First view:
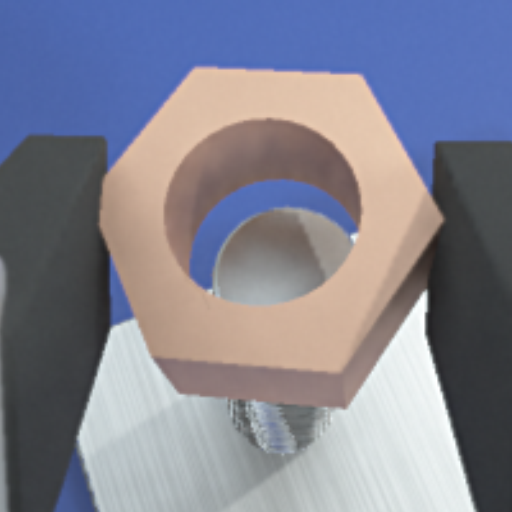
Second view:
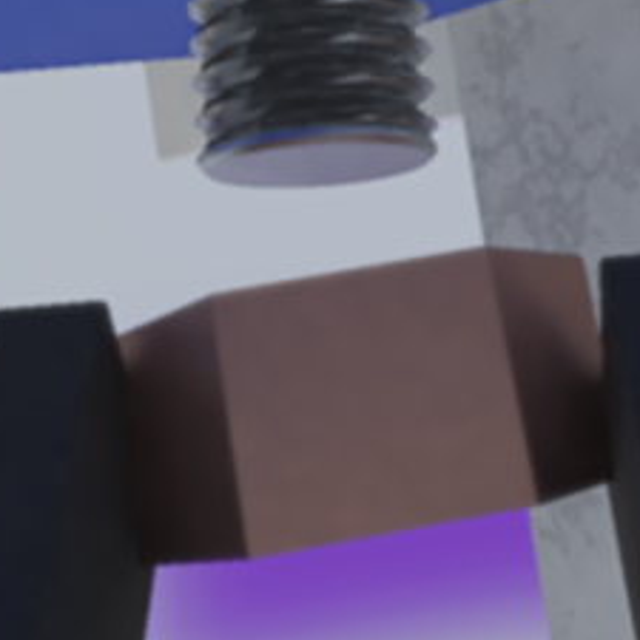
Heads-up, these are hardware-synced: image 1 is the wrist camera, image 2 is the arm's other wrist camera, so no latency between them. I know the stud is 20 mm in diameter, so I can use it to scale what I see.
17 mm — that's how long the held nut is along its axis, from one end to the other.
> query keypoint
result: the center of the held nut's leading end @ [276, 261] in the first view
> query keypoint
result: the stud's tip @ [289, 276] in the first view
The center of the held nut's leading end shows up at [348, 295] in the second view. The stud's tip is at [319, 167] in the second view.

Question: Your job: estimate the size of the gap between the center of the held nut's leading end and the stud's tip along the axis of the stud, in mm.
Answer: 10.5 mm
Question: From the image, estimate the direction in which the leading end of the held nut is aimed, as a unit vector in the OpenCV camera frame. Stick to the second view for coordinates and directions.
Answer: [-0.18, -0.95, 0.26]
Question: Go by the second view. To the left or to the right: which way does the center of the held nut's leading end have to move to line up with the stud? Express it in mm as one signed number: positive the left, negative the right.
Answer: 1.6
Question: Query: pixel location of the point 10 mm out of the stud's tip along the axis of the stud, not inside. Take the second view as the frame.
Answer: [327, 292]
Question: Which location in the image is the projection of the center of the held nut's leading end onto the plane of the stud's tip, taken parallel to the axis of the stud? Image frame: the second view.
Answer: [338, 161]
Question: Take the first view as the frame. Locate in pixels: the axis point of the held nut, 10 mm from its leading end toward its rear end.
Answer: [268, 231]
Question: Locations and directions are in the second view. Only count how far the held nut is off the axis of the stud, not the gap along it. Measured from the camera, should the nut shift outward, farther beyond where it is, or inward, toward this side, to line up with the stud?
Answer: Outward
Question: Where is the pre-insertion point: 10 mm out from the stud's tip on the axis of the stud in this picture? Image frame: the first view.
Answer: [291, 250]
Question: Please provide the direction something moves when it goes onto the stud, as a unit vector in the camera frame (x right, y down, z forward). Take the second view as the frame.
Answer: [-0.08, -0.96, 0.25]
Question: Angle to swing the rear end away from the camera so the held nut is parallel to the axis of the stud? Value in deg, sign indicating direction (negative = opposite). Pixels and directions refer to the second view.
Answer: 0
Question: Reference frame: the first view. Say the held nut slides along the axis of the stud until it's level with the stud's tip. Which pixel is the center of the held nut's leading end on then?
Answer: [275, 288]
